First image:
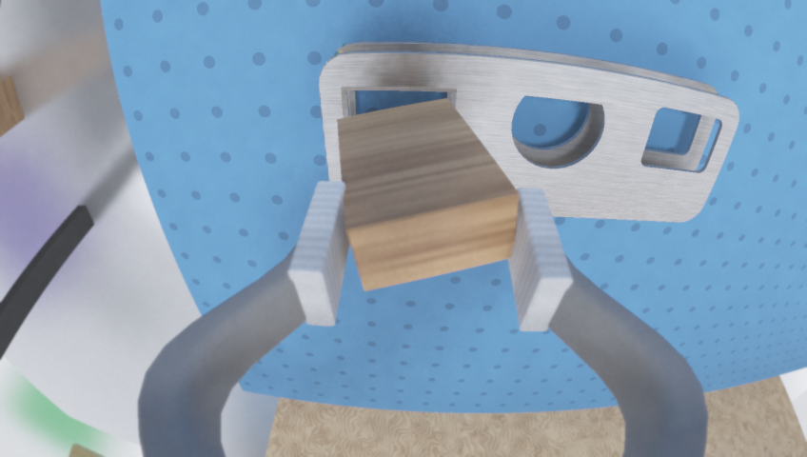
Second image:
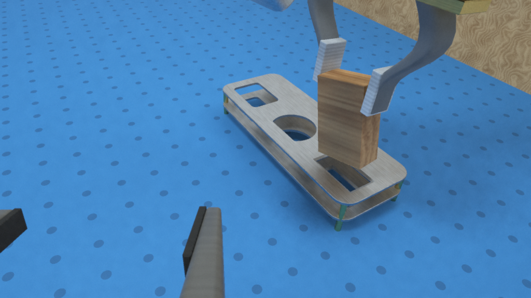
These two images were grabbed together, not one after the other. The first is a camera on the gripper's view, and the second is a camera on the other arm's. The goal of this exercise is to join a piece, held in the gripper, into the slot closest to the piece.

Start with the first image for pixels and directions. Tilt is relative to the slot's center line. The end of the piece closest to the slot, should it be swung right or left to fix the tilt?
It should be swung right.
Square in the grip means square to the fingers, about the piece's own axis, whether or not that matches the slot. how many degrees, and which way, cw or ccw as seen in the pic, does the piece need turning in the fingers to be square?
8° cw
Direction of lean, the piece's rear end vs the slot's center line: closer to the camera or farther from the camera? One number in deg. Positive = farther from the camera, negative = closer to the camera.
-2
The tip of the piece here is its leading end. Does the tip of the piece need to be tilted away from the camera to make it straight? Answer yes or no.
no
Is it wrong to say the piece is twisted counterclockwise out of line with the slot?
No
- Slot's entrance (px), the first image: (398, 116)
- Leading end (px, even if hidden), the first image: (396, 133)
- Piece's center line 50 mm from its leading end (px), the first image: (428, 218)
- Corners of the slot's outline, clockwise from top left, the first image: (346, 91), (451, 93), (447, 142), (349, 140)
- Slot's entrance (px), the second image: (343, 169)
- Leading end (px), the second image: (346, 155)
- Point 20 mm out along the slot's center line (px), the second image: (348, 149)
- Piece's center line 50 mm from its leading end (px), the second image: (348, 91)
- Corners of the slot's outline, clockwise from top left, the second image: (316, 159), (336, 151), (371, 180), (350, 190)
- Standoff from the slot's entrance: 14.4 mm
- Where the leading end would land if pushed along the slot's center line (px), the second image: (343, 169)
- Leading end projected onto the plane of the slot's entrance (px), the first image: (398, 117)
